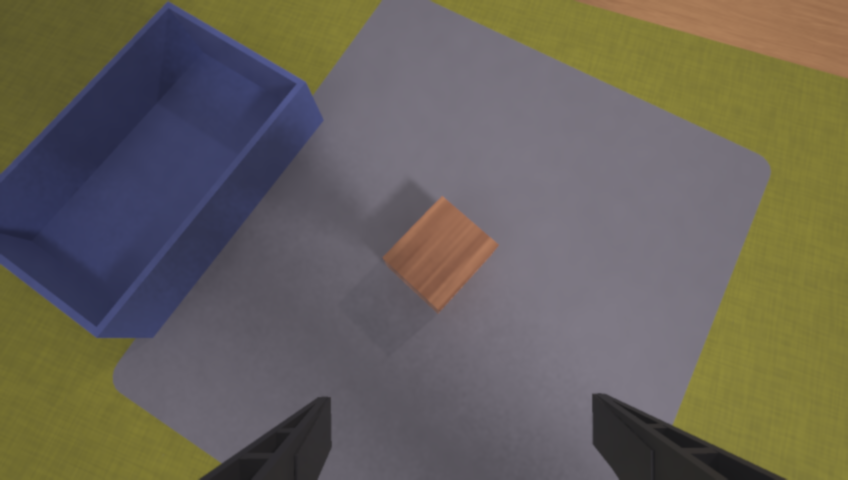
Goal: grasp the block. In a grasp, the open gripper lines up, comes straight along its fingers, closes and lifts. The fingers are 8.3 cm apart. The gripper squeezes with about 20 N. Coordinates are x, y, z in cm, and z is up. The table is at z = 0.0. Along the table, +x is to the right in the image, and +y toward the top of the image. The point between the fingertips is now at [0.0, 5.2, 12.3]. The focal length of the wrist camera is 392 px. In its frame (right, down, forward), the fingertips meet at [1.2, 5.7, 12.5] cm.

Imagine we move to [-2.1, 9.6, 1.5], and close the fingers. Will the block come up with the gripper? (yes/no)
no

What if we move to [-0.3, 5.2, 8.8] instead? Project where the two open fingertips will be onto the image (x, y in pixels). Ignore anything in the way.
[345, 404] and [549, 401]

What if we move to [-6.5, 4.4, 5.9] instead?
[226, 411] and [401, 409]

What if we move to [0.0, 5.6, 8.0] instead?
[355, 391] and [550, 388]

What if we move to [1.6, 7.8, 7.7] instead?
[396, 338] and [582, 336]

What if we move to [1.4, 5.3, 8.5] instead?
[388, 399] and [590, 397]

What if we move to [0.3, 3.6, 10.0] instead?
[354, 457] and [581, 454]

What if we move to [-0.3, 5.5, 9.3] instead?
[344, 396] and [554, 394]

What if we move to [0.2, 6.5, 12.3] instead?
[342, 377] and [596, 374]
